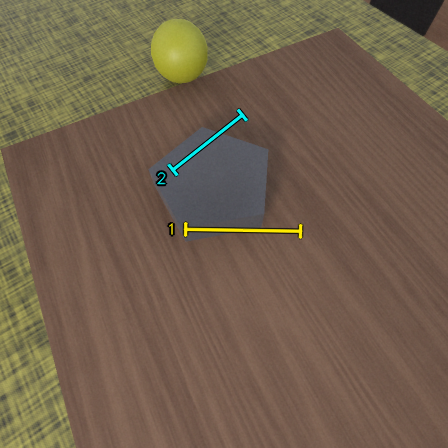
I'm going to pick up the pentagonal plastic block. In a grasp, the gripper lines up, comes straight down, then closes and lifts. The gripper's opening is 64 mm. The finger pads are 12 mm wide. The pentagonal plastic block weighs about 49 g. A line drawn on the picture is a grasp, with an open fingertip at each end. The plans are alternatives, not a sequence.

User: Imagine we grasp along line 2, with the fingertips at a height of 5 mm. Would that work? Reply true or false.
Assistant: false

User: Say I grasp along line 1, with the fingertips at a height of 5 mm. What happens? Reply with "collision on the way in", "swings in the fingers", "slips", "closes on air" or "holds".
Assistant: collision on the way in

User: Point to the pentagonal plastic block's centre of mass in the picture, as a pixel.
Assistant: (213, 183)
